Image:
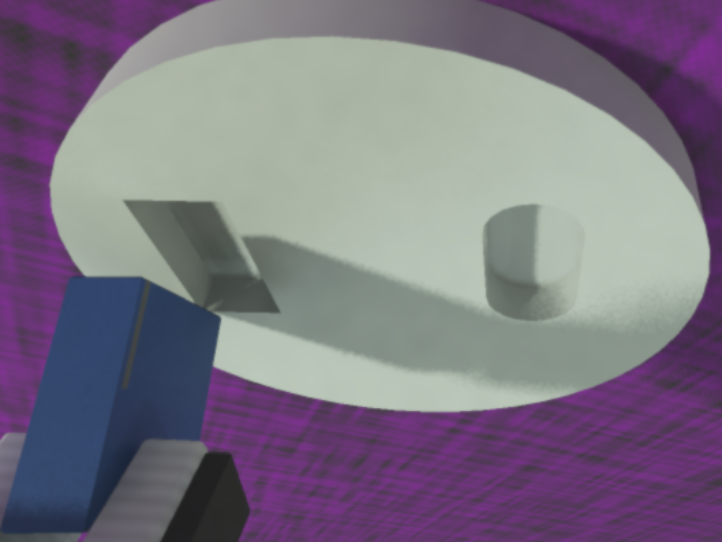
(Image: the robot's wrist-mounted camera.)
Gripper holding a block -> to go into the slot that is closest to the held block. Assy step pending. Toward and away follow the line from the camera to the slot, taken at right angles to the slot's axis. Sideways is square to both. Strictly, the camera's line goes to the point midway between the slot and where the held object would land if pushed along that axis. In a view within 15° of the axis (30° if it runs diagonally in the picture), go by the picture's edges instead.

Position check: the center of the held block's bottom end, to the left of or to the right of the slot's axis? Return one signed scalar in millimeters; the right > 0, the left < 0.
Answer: -5.6
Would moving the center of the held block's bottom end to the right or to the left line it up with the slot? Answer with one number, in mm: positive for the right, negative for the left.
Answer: 5.6
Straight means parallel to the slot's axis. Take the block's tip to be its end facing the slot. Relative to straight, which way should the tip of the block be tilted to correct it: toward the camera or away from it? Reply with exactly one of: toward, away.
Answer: away
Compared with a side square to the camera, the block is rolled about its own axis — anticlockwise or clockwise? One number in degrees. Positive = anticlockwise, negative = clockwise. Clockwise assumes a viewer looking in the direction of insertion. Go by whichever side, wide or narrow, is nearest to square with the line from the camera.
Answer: 28
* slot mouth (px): (210, 262)
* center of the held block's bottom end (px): (155, 298)
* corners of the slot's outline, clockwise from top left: (121, 199), (222, 201), (281, 313), (201, 311)
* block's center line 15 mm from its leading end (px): (134, 394)
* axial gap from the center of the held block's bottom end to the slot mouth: 7.2 mm
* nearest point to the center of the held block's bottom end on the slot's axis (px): (195, 299)
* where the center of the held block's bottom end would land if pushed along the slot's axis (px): (171, 261)
